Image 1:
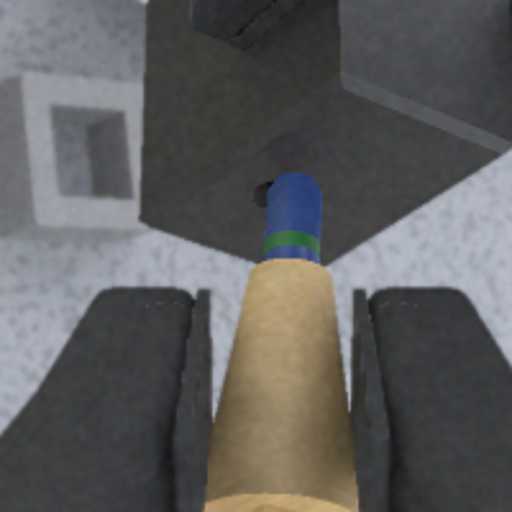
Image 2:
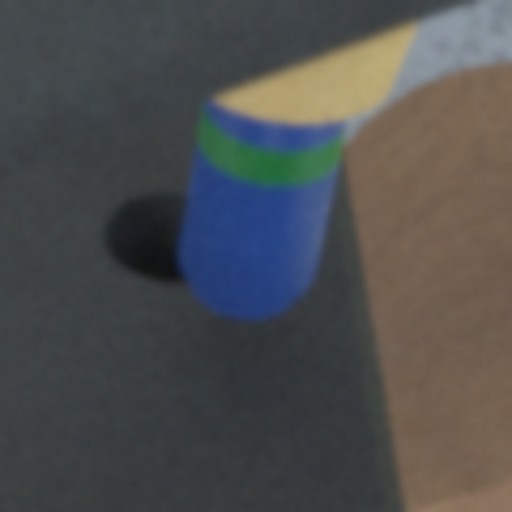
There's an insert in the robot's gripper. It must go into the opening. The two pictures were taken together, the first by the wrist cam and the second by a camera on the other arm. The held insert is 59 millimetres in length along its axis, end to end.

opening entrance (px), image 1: [281, 196]
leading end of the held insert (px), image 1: [295, 183]
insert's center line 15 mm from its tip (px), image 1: [287, 334]
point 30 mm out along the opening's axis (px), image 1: [281, 502]
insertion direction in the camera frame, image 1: [0.00, -0.90, 0.43]
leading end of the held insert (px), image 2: [242, 286]
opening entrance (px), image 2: [175, 236]
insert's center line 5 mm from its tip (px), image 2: [263, 173]
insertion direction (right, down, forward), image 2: [0.00, 0.72, 0.70]
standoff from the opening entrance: 1.7 mm
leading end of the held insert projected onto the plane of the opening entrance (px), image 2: [237, 321]
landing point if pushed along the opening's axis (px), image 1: [295, 167]
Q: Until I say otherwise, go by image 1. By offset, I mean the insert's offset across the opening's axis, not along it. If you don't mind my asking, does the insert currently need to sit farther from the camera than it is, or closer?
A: farther
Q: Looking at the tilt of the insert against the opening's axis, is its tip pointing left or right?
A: right
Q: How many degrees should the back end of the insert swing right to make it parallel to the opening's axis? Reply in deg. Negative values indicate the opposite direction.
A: 3
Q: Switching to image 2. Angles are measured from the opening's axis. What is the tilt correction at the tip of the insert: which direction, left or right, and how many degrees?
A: Right, 2°
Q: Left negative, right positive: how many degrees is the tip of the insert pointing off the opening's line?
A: -2°
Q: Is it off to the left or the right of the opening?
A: right
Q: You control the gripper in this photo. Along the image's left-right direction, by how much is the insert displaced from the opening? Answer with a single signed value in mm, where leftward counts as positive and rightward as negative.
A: -2.7 mm
